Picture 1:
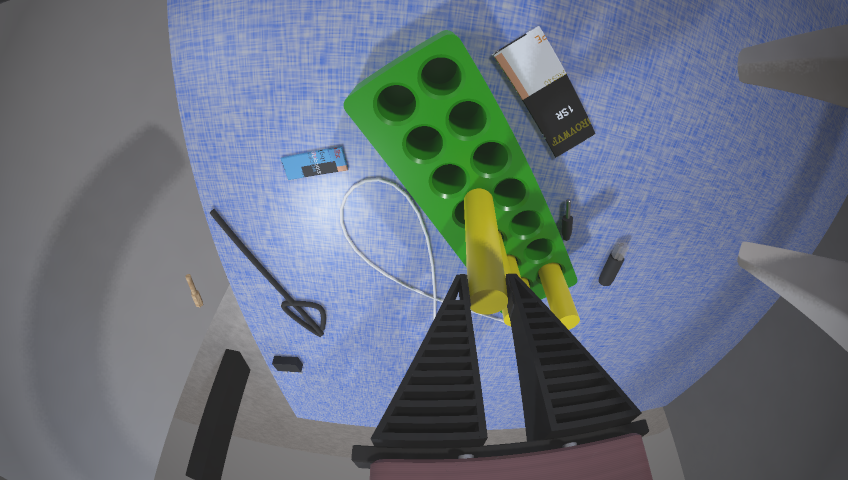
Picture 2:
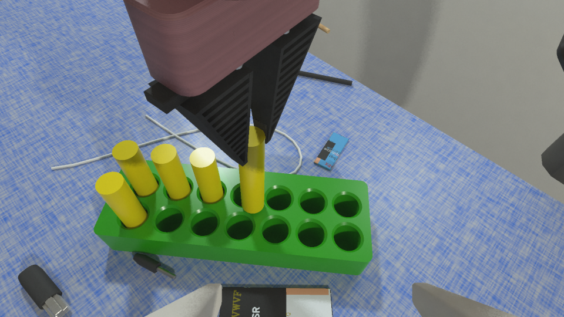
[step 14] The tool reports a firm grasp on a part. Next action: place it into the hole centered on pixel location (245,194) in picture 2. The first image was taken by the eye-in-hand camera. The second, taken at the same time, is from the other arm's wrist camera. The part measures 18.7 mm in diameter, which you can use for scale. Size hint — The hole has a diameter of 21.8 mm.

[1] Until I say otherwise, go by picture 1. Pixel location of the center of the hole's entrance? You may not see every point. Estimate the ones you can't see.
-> (471, 213)
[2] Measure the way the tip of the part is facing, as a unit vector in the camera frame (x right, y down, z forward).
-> [0.07, -0.66, 0.75]
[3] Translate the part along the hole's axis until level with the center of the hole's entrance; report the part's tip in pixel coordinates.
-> (477, 198)
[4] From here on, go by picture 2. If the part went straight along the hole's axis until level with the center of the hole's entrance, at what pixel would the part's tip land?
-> (253, 205)
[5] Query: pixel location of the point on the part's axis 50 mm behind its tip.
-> (251, 166)
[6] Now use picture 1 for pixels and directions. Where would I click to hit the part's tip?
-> (478, 200)
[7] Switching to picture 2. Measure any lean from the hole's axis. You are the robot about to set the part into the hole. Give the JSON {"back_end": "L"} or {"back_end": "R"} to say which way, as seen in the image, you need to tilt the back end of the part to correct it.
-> {"back_end": "L"}
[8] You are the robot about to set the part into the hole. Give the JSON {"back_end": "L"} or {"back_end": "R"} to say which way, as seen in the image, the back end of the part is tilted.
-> {"back_end": "R"}
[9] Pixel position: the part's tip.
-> (252, 203)
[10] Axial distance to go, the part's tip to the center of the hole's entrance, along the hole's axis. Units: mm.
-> 2 mm
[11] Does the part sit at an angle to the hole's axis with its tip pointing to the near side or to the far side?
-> near side
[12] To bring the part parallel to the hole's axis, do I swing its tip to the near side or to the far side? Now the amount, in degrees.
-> far side, 4°
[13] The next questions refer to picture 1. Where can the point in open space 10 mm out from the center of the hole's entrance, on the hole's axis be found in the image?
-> (472, 222)
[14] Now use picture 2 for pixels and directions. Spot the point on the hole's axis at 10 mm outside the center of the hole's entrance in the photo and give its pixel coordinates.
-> (244, 188)
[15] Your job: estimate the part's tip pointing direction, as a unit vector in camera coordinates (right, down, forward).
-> [-0.05, 0.64, 0.76]
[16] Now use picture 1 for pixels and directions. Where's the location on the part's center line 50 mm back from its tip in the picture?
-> (484, 255)
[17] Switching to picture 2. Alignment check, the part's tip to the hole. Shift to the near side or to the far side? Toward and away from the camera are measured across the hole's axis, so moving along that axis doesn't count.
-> far side
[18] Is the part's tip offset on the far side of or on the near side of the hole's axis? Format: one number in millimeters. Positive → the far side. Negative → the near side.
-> -11
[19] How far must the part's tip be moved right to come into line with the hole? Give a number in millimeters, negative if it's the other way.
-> -6
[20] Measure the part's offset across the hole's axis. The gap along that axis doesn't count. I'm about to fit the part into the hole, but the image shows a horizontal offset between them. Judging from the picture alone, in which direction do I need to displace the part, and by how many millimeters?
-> Left, 6 mm.
